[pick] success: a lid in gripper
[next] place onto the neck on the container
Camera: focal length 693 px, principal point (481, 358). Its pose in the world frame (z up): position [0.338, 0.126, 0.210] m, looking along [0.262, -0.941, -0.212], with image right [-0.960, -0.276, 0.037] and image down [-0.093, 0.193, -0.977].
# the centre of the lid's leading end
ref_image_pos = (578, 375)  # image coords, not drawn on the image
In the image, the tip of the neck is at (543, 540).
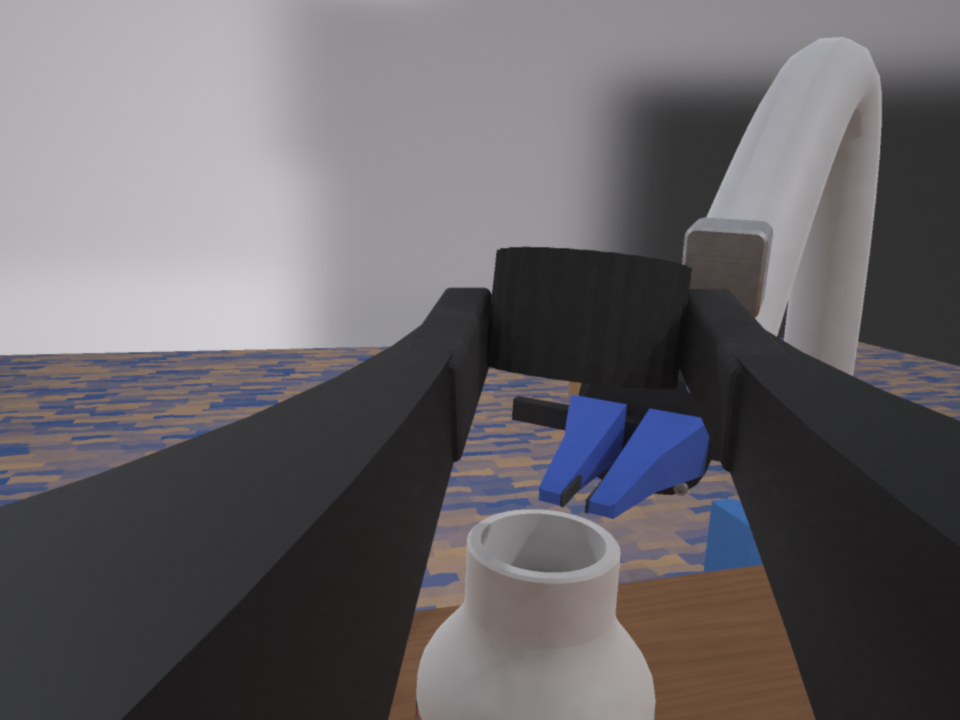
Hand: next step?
Swing the lid's back end 3° to the left and 9° toward the viewer, pivoting on its lower end. Shift the lid 5 mm to the left and 1 mm away from the viewer. Then guide it straight on.
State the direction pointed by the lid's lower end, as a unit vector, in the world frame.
[0.03, 0.16, -0.99]
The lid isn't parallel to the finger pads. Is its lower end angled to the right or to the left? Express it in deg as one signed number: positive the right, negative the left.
-6
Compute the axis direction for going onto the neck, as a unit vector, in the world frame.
[0.00, 0.00, -1.00]
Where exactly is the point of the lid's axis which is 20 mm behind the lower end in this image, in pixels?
(591, 266)
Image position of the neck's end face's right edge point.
(617, 547)
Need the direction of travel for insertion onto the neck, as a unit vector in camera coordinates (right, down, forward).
[-0.04, 0.98, 0.21]
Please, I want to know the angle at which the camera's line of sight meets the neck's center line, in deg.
63°
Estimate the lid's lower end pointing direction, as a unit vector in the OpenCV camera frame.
[-0.11, 0.99, 0.06]
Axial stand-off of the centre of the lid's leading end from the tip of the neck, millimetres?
34 mm
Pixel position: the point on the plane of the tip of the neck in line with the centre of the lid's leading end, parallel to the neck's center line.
(567, 544)
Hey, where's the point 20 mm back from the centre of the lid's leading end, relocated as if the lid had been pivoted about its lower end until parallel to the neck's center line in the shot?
(586, 265)
